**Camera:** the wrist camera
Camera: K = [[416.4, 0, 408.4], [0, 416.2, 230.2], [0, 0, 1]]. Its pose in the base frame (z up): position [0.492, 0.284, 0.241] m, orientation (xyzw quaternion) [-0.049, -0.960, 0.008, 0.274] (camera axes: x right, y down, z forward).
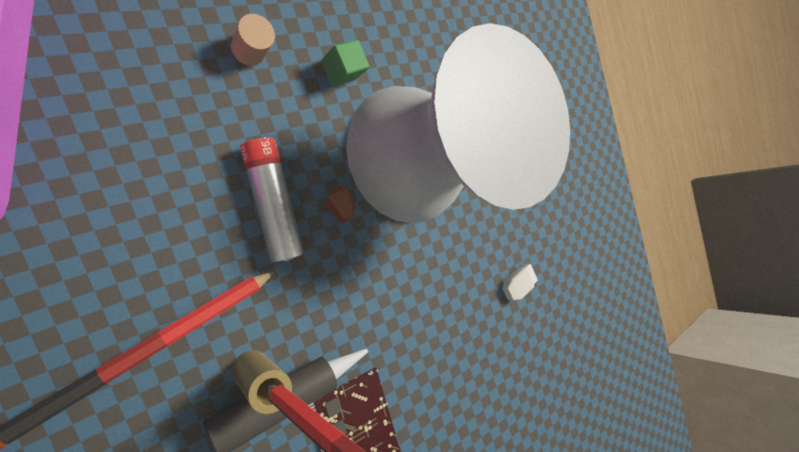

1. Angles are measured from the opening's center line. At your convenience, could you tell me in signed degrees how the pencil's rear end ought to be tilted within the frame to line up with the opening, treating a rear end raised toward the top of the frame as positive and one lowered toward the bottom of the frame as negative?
+4°

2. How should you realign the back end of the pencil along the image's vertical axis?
Tilt it up

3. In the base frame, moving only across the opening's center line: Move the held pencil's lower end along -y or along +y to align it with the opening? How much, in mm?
5.9 mm +y

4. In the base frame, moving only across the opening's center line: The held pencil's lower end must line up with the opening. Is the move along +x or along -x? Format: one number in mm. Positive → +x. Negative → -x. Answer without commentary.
-2.6

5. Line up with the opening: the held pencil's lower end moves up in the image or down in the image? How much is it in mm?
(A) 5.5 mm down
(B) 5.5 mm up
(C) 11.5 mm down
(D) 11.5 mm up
A

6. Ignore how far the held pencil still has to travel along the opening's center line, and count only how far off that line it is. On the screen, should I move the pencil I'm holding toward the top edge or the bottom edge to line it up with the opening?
bottom

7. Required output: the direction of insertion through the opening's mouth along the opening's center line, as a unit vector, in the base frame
[0.00, 0.00, -1.00]

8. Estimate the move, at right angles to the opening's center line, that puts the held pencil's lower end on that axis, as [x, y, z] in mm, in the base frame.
[-2.6, 5.9, 0.0]

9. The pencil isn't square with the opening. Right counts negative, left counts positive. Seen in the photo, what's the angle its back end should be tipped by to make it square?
8°

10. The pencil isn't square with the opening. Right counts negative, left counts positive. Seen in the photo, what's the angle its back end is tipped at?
-8°

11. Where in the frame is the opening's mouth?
[270, 391]

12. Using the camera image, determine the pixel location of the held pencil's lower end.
[268, 386]

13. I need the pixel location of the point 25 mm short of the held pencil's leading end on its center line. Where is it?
[293, 407]

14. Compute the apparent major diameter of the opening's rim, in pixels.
30

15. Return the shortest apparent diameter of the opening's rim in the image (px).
24

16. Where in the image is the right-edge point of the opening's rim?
[284, 389]

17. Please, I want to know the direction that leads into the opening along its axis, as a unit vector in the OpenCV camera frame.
[-0.53, 0.04, 0.85]

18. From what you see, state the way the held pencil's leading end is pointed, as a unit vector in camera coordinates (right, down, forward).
[-0.64, -0.04, 0.77]

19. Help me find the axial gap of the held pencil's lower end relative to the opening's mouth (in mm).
9.8

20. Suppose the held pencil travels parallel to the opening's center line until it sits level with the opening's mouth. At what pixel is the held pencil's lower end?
[263, 380]

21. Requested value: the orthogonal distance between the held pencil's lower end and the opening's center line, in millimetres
6.4
